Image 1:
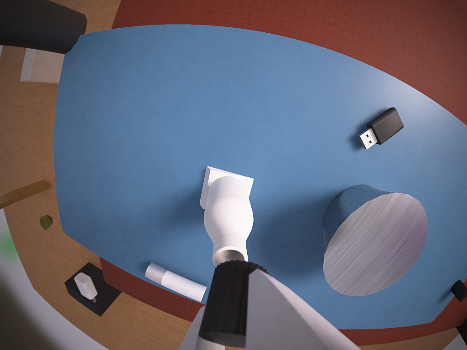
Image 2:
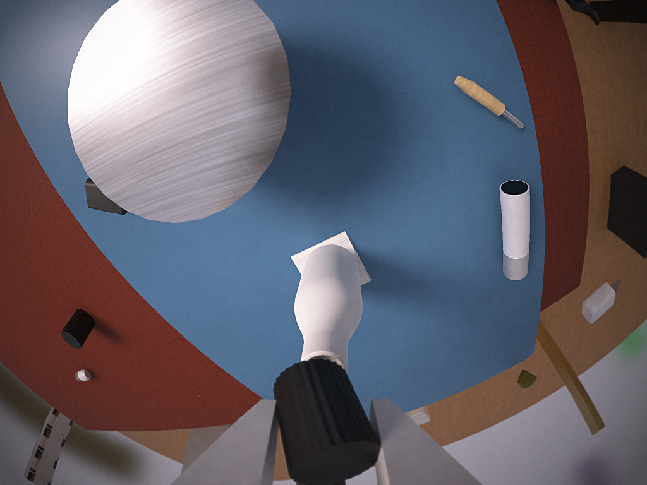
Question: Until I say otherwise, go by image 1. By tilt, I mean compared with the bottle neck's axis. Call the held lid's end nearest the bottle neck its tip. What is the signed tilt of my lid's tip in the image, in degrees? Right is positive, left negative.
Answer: 11°
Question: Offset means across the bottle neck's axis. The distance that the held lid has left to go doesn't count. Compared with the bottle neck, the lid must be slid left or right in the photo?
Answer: Left
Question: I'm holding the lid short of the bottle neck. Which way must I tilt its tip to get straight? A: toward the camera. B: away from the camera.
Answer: B
